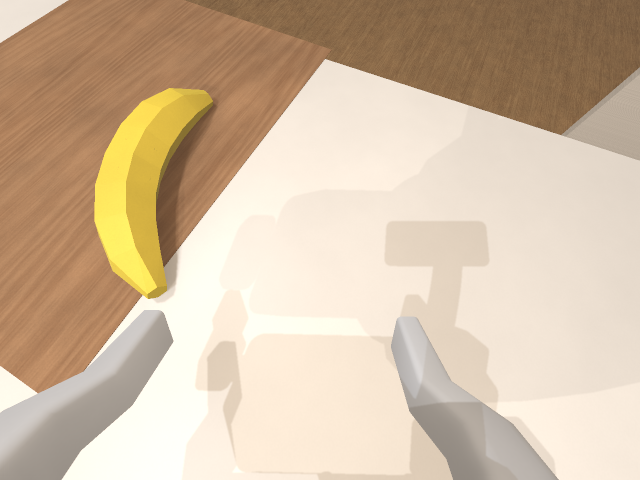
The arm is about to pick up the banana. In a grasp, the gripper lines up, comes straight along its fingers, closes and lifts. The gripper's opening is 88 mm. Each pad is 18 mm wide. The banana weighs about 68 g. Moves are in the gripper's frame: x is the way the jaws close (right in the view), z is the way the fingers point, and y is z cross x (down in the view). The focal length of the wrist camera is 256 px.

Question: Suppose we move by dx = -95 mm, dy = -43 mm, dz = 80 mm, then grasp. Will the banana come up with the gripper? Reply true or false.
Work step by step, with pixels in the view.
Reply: Open fingertips: (62, 167) and (211, 171)
Their height above the table: 15 mm
Way in: clear.
The fingers overlap it by 28 mm from their tips.
Width at the pads: 31 mm
Once gripped, the pads press on it about 10° from head-on.
Weight: about 68 g
Center of mass: (146, 169)
The pads can hold that.
Answer: true

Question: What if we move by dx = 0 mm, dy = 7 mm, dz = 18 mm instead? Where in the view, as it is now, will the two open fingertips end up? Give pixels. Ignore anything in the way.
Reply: (193, 309) and (381, 314)

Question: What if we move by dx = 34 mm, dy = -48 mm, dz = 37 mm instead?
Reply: (264, 182) and (467, 188)

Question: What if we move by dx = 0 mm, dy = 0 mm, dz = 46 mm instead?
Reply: (213, 264) and (373, 268)

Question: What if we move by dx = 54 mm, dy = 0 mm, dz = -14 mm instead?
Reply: (305, 363) and (561, 370)

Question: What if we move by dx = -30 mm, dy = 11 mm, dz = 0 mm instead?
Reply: (103, 345) and (317, 350)
